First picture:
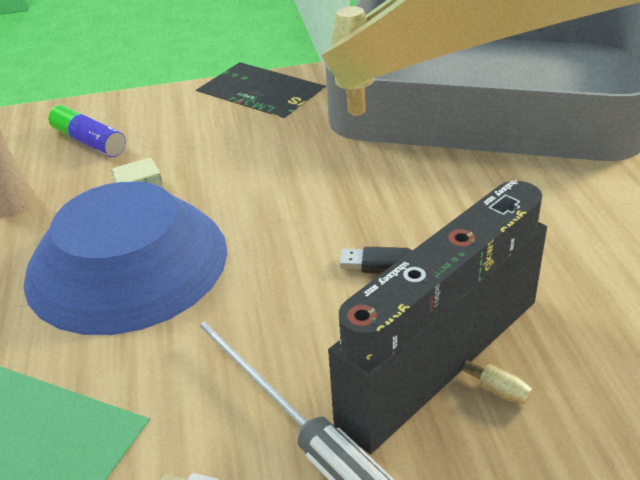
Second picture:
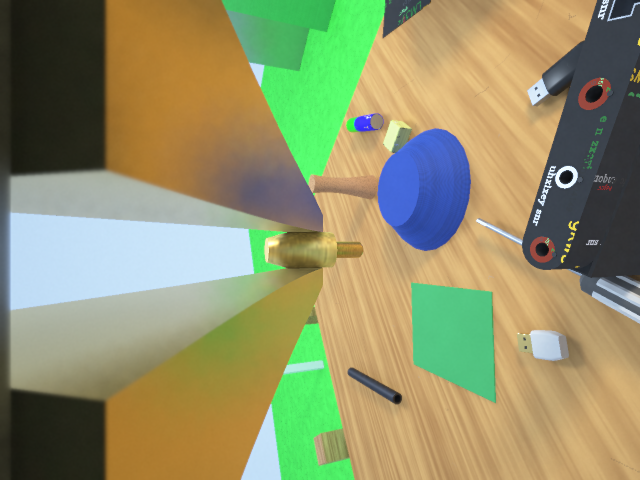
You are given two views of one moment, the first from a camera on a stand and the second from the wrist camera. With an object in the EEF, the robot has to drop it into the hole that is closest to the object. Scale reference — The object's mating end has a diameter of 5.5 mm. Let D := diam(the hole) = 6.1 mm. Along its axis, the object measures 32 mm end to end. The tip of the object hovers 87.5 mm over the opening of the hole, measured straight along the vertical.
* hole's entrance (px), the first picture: [362, 315]
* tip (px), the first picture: [357, 112]
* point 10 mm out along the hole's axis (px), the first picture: [361, 296]
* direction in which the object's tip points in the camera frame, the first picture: [0.09, 0.79, 0.61]
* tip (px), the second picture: [360, 249]
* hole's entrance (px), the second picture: [542, 249]
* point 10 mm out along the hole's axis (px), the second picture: [525, 249]
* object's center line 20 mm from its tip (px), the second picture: [304, 250]
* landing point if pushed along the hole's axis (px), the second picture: [542, 247]
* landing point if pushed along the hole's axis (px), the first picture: [363, 313]

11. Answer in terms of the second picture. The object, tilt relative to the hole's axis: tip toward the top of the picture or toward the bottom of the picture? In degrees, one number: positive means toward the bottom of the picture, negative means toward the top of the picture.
0

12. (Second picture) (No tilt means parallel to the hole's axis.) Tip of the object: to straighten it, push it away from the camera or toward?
Away

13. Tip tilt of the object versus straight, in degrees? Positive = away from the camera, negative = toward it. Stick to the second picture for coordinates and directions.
-2°

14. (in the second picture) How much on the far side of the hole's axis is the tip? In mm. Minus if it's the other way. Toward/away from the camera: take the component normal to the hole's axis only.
0
